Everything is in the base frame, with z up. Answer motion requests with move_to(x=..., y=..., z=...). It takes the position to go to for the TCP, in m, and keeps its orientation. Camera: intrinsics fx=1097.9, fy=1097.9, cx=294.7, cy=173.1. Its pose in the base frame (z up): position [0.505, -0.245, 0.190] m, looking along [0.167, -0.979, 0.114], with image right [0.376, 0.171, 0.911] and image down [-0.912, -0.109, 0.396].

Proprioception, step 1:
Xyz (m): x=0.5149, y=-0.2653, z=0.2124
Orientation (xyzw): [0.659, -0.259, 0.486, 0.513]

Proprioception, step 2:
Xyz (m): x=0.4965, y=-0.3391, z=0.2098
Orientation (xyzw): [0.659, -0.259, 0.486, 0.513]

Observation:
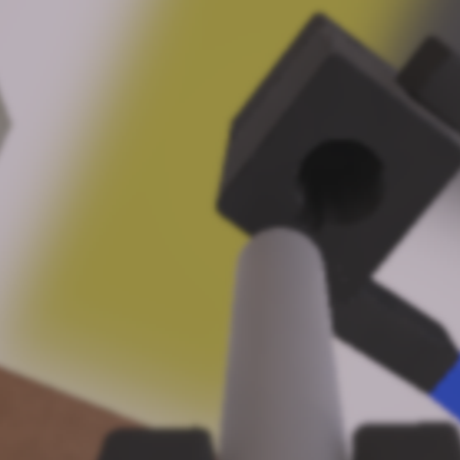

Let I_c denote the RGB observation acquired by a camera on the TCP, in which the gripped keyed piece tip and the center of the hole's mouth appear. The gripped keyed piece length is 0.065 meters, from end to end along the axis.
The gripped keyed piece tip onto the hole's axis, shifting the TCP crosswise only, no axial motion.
move_to(x=0.5083, y=-0.3343, z=0.2132)
